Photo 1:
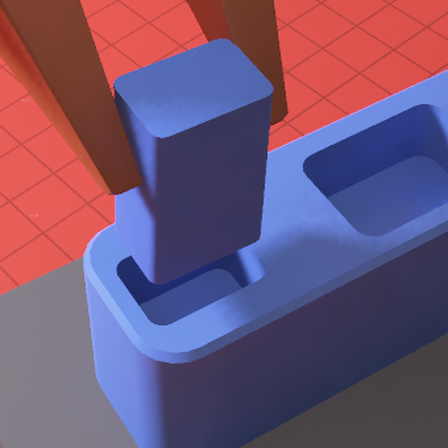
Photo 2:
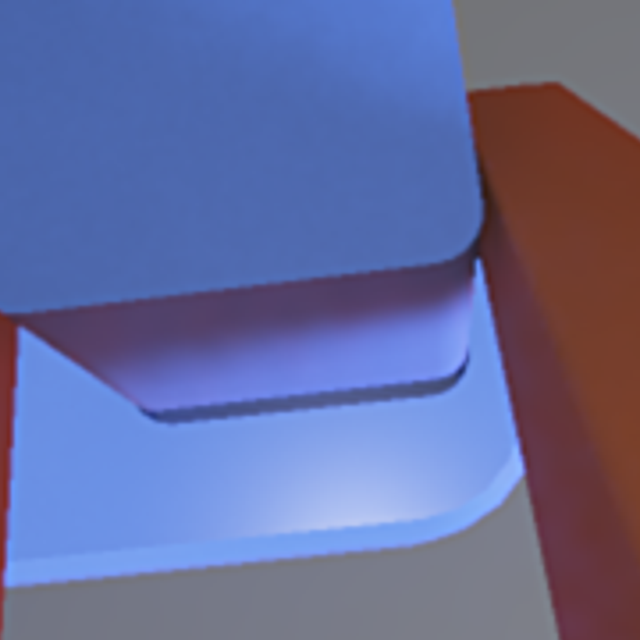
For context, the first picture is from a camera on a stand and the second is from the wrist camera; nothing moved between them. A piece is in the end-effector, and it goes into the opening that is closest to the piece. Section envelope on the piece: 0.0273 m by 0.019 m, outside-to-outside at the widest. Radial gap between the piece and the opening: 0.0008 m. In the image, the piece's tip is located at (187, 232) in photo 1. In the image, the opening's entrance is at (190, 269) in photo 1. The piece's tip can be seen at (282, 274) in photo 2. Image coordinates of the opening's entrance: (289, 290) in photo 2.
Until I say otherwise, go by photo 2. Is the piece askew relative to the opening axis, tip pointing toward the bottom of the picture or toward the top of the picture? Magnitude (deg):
down, 1 degree
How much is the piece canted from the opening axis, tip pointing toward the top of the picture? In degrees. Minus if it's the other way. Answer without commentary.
-1
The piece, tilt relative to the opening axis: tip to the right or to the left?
right
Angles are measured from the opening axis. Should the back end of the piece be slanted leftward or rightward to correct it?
It should be slanted rightward.
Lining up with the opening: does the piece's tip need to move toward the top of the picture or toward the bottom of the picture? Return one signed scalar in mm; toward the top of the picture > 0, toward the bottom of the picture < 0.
0.7
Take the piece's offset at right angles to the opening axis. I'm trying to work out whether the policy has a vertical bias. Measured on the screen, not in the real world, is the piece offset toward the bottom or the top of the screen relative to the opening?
Bottom
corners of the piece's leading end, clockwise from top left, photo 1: (110, 226), (218, 180), (265, 237), (154, 288)
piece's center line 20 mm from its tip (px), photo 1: (190, 167)
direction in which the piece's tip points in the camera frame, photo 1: [-0.02, 0.78, 0.63]
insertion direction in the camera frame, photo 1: [0.04, 0.78, 0.62]
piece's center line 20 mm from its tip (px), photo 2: (255, 215)
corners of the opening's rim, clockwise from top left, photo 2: (112, 193), (441, 154), (474, 391), (132, 428)
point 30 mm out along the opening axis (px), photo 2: (270, 216)
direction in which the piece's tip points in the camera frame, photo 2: [0.13, 0.28, 0.95]
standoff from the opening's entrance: 11.5 mm
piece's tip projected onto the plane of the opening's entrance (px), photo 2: (289, 298)
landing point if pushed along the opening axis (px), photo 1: (189, 266)
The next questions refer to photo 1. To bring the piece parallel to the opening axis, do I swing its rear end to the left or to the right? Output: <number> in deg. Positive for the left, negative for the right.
3
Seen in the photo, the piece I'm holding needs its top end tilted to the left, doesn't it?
Yes
